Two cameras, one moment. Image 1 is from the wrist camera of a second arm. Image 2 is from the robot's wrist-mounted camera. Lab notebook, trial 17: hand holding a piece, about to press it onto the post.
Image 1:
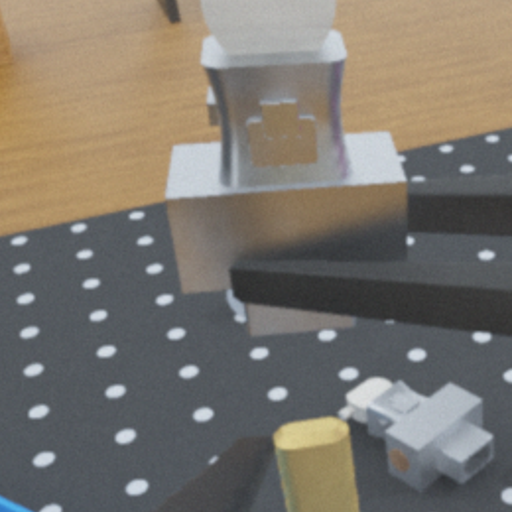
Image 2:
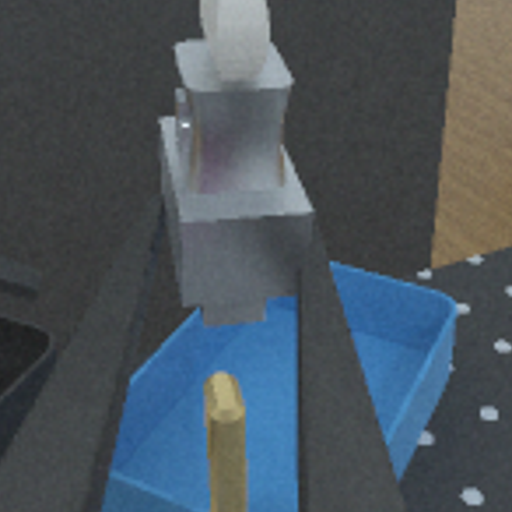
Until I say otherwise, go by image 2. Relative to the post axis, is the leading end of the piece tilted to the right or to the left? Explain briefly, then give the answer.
Leading end at (227, 293)
50 mm back along its center line: (231, 81)
If it were straight, that would be at (219, 77)
The difference has a component of 12.1 px to the right
At about 5.27 px/mm, that's 12.1 / 5.27 = 2.3 mm
Its back end leans asin(2.3 / 50) = 3° that way, so its leading end points to the left
So: Left
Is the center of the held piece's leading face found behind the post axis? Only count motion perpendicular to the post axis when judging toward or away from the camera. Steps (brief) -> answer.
Image 2: leading end at (227, 293), post at (223, 390)
Image 1: leading end at (300, 315), post at (309, 426)
Let g be the gap along the axis, d the offset away from image 2's camera, and s the offset to the right in image 2
s ≈ 1.6 mm
In image 2 it looks 20.3 mm out along the axis: 0.74 g + 0.67 d = 20.3
In image 1 it looks 1.8 mm across the axis (right is positive): -0.98 d + 0.17 s = 1.8
Solving: g = 28.8 mm, d = -1.6 mm
So: No
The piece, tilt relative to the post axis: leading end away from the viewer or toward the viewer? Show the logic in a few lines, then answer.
Leading end at (227, 293)
50 mm back along its center line: (231, 81)
If it were straight, that would be at (219, 77)
The difference has a component of 3.9 px toward the viewer
At about 1.96 px/mm, that's 3.9 / 1.96 = 2.0 mm
Its back end leans asin(2.0 / 50) = 2° that way, so its leading end points away from the viewer
So: Away
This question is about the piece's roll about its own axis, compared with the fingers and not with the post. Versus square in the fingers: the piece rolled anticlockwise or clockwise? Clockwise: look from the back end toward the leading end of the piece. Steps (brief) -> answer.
Across its leading end, its midline runs from (197, 296) to (256, 290)
Square in the fingers, that would run from (197, 292) to (256, 294)
So it's rolled about 13° anticlockwise
So: Anticlockwise
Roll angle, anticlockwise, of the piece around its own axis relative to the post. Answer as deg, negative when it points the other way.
-1
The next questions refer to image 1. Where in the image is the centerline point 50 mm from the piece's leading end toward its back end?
(275, 69)
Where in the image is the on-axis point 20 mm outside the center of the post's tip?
(298, 355)
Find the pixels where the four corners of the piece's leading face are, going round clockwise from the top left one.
(247, 303), (350, 294), (356, 327), (247, 337)
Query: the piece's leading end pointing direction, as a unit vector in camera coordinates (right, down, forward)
[0.00, 0.81, 0.58]
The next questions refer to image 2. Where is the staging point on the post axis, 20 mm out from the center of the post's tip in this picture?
(220, 321)
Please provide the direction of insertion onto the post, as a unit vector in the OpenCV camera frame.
[0.00, 0.88, 0.47]
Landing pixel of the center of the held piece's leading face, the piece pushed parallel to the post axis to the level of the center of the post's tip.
(230, 394)
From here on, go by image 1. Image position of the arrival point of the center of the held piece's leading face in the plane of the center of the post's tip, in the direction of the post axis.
(317, 421)
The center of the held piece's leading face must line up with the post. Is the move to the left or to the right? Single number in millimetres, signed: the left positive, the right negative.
1.8
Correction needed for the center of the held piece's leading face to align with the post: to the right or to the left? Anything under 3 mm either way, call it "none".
none
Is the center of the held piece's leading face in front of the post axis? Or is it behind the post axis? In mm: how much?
Behind, 1.3 mm
